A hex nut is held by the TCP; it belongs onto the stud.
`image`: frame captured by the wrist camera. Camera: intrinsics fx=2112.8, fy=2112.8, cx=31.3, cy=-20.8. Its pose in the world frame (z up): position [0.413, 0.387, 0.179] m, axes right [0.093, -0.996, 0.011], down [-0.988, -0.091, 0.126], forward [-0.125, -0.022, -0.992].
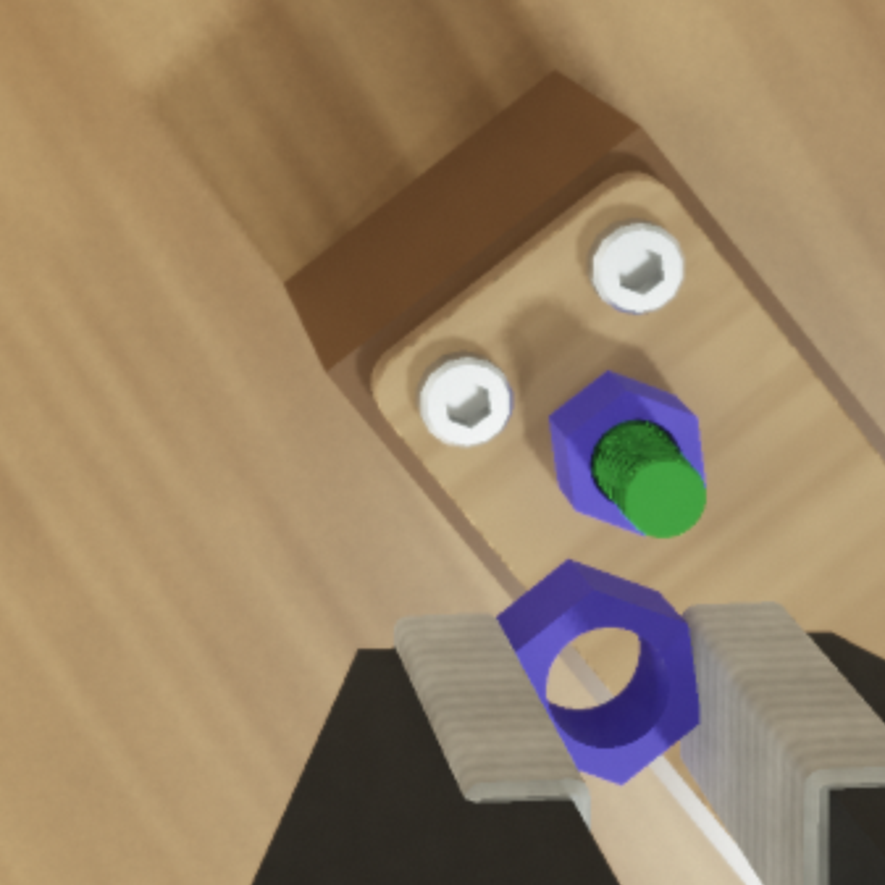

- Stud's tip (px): x=665, y=499
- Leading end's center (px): x=580, y=651
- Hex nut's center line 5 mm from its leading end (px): x=607, y=687
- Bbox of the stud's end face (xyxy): [623, 459, 707, 539]
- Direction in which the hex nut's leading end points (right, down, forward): [-0.03, -0.08, 1.00]
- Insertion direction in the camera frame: [-0.01, -0.13, 0.99]
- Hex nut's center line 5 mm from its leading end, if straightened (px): x=605, y=691
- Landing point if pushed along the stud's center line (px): x=477, y=481
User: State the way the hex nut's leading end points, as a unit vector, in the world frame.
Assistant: [-0.05, 0.02, -1.00]
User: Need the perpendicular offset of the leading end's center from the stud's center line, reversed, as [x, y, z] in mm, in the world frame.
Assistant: [-0.1, -13.1, 0.0]
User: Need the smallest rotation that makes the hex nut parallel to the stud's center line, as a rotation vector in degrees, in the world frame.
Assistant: [-1, -3, 0]
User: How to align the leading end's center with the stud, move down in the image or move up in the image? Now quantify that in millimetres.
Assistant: Down, 1.3 mm
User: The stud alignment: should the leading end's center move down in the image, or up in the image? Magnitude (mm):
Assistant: Down, 1.3 mm
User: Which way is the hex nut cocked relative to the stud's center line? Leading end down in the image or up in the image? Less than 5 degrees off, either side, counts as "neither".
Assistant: neither
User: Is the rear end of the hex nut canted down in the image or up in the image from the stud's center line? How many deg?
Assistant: Up, 3 degrees
